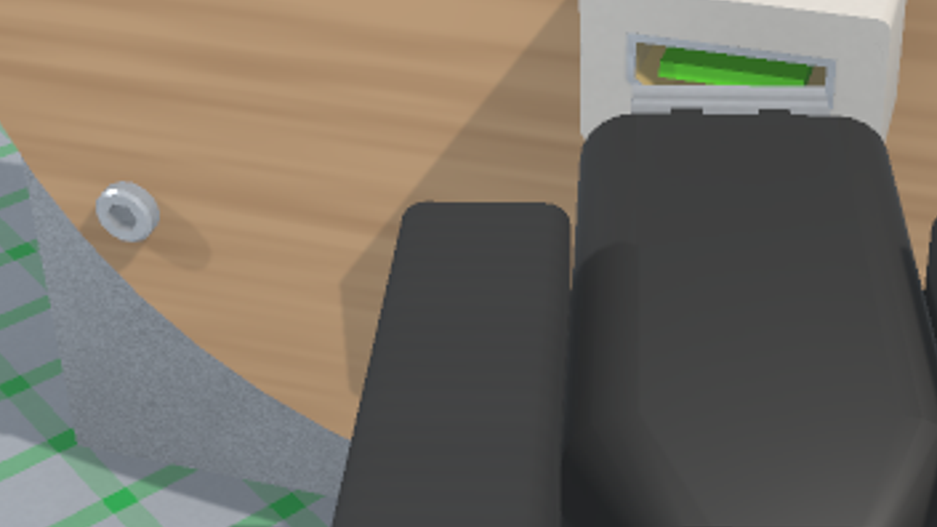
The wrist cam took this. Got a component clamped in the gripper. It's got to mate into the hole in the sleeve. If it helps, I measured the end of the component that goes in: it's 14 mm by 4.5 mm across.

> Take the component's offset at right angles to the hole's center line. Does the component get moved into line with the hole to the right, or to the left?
left
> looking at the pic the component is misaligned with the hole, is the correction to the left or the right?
to the left
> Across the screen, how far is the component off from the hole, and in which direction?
0.7 mm to the right
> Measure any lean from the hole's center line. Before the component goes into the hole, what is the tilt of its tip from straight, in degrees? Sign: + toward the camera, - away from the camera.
-4.9°
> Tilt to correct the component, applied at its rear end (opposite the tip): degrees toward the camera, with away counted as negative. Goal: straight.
-4.9°
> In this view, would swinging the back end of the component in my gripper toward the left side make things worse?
No
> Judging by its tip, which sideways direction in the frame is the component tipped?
Left
